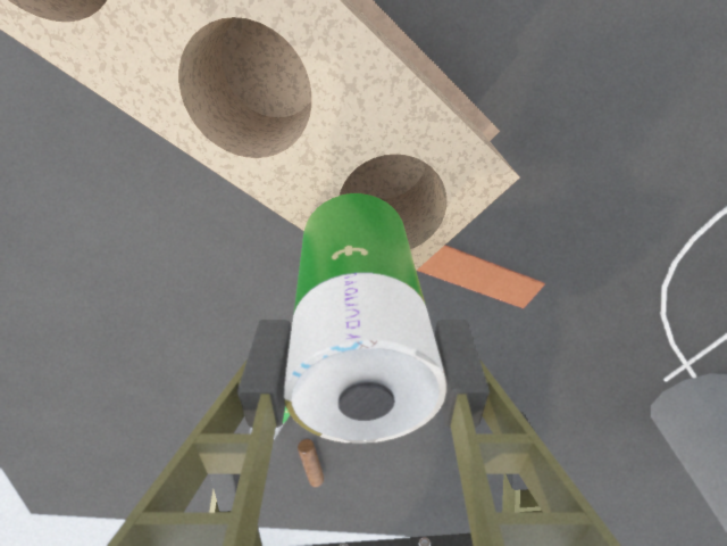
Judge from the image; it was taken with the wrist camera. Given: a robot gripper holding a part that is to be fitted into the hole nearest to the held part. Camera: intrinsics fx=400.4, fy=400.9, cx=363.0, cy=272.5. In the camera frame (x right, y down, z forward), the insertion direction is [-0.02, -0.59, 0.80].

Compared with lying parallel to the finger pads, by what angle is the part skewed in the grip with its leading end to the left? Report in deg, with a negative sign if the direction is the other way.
3
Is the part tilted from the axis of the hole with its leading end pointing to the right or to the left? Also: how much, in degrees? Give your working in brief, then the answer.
Leading end at (354, 239)
50 mm back along its center line: (363, 357)
If it were straight, that would be at (355, 357)
The difference has a component of 7.7 px to the right
At about 4.46 px/mm, that's 7.7 / 4.46 = 1.7 mm
Its rear end leans asin(1.7 / 50) = 2° that way, so its leading end points to the left
Answer: Left, 2°
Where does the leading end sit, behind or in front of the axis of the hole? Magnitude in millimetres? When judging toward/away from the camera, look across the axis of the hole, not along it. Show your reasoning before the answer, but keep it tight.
Leading end at (354, 239), hole at (392, 207)
Gap along the axis ≈ 1.6 mm
Pushed straight in, it lands at (354, 237)
Its miss has a component of 26.1 px away from the viewer
Scale that way ≈ 2.75 px/mm
Offset = 26.1 / 2.75 = 9.5 mm
Answer: Behind, 9.5 mm
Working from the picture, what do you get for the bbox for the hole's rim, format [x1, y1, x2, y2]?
[337, 154, 446, 253]
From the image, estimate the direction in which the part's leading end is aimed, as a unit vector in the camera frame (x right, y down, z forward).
[-0.06, -0.60, 0.80]
